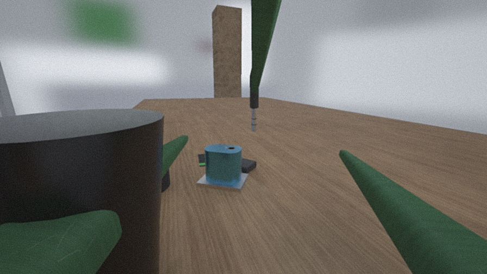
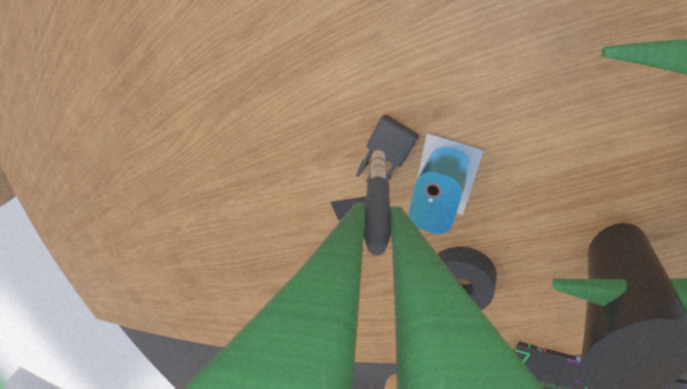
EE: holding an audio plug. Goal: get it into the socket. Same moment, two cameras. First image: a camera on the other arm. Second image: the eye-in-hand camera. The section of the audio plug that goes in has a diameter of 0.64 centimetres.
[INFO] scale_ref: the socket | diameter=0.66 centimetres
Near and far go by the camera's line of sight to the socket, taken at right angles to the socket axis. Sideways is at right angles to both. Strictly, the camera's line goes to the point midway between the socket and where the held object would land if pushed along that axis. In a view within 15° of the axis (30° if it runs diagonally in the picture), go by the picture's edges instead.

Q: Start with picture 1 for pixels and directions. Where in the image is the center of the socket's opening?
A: (231,148)
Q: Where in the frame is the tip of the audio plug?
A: (254,130)
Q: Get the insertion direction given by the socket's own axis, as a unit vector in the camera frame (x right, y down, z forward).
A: [-0.01, 0.96, 0.26]
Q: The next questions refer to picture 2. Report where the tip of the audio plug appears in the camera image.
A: (378,155)
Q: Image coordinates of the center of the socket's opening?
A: (433,190)
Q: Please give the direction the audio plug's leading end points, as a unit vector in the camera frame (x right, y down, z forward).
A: [0.09, -0.52, 0.85]
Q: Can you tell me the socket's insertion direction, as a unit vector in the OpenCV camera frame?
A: [0.41, -0.49, 0.77]
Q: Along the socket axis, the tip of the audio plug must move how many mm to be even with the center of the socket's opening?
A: 14 mm
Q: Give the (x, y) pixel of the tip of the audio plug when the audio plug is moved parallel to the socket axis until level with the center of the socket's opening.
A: (387,144)
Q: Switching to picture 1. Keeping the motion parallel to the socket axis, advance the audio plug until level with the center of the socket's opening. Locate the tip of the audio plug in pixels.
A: (253,142)
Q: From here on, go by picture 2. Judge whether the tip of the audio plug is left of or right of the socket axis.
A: left
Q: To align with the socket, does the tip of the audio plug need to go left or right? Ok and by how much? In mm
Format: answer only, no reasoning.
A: right, 33 mm
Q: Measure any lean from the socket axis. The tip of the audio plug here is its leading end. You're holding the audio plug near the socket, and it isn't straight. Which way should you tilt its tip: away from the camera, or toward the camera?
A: toward
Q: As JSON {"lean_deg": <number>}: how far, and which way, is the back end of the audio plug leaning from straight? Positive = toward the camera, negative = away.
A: {"lean_deg": 8}
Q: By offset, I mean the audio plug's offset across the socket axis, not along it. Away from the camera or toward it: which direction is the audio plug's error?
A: Toward the camera.
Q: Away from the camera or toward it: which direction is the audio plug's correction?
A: Away from the camera.
